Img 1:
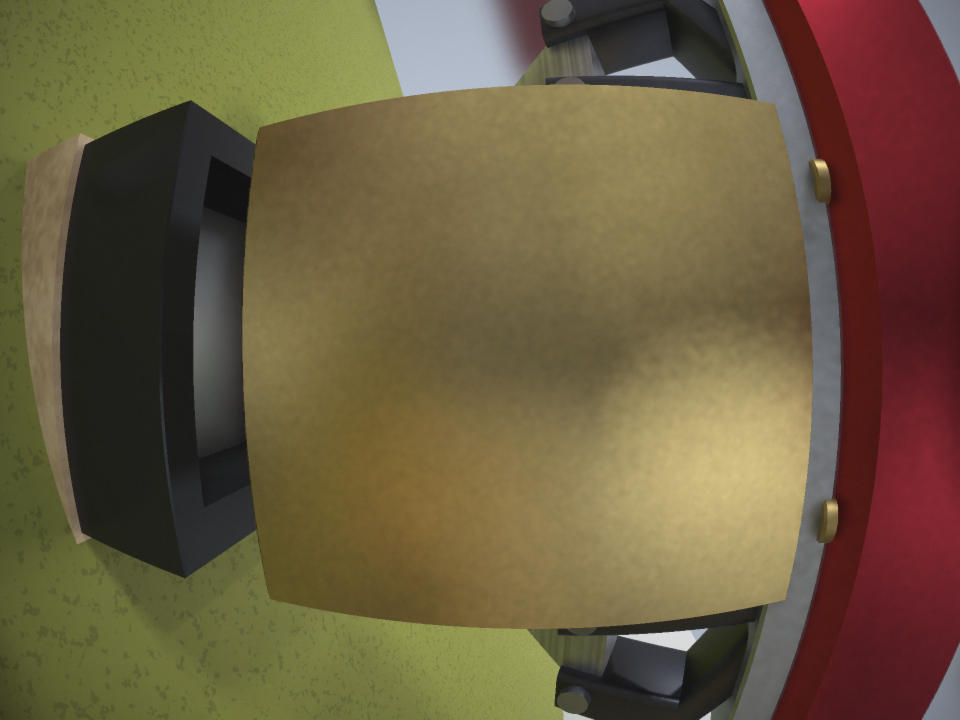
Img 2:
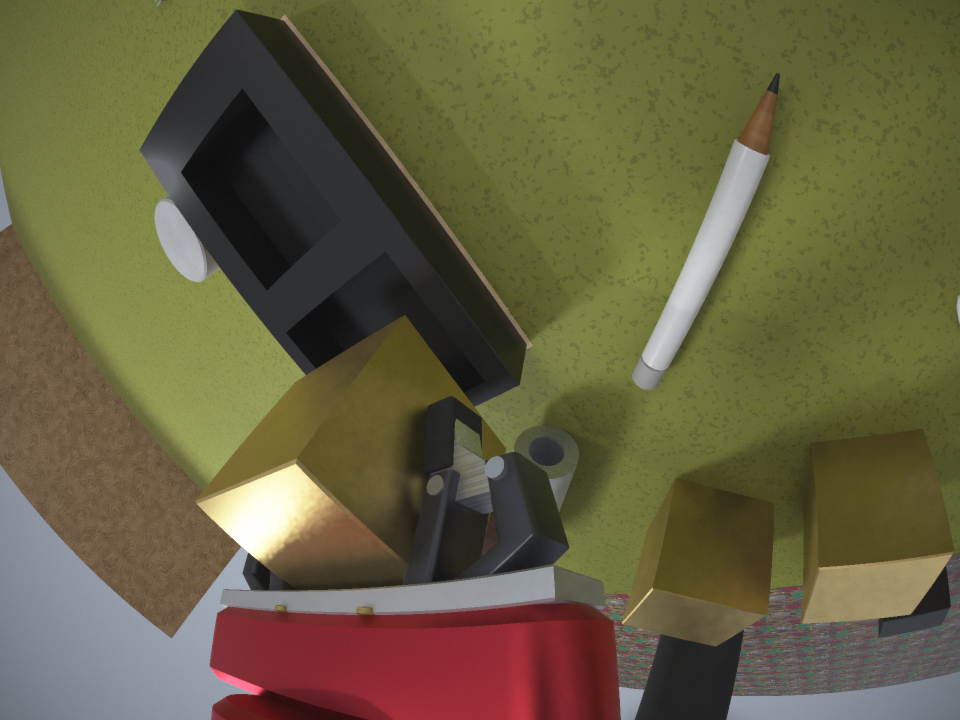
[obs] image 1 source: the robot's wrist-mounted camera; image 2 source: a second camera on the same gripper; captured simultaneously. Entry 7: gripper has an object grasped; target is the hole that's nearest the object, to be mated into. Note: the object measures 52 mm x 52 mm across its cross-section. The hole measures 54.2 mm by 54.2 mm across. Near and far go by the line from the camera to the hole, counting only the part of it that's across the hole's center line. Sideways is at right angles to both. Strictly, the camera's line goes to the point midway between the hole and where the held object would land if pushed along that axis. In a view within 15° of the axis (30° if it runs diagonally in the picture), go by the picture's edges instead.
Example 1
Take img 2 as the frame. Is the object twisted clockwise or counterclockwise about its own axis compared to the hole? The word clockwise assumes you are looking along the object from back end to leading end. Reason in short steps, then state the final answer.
Across its leading end, its midline runs from [345, 352] to [441, 467]
Matched to the hole, that would run from [343, 353] to [443, 466]
So it's rolled about 2° clockwise
Final answer: Clockwise

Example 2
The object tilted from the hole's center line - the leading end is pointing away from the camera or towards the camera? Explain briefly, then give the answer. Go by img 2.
If it were straight, the object would be seen about 43° from end-on
It's seen about 46° from end-on
Its back end leans 46 - 43 = 3° away from the camera, so its leading end points towards the camera
Final answer: Towards

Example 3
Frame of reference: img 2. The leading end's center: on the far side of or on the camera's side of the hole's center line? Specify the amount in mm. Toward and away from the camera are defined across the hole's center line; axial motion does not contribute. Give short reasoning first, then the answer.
Img 2: leading end at [395, 413], hole at [378, 355]
Img 1: leading end at [341, 361], hole at [284, 332]
Let g be the gap along the axis, d the offset away from img 2's camera, and s the offset to the right in img 2
s ≈ 15.1 mm
In img 2 it looks 11.8 mm out along the axis: 0.61 g + 0.79 d - 0.06 s = 11.8
In img 1 it looks 9.0 mm out along the axis: 0.85 g - 0.19 d - 0.49 s = 9.0
Solving: g = 19.5 mm, d = 1.0 mm
Final answer: Far side, 1.0 mm

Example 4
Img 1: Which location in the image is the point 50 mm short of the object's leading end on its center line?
[673, 354]

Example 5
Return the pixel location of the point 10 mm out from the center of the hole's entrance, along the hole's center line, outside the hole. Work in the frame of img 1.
[327, 333]

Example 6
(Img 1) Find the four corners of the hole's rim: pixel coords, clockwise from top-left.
[211, 155], [343, 231], [338, 438], [204, 507]

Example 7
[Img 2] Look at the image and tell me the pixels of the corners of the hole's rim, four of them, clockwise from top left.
[285, 332], [385, 251], [485, 381], [375, 436]

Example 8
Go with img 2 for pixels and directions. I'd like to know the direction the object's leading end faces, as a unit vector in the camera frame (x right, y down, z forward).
[0.21, -0.53, 0.82]

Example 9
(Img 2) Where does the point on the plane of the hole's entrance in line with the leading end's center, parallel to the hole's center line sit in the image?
[413, 381]

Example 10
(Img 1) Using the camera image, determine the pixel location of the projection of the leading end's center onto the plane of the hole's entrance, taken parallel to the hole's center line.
[241, 358]
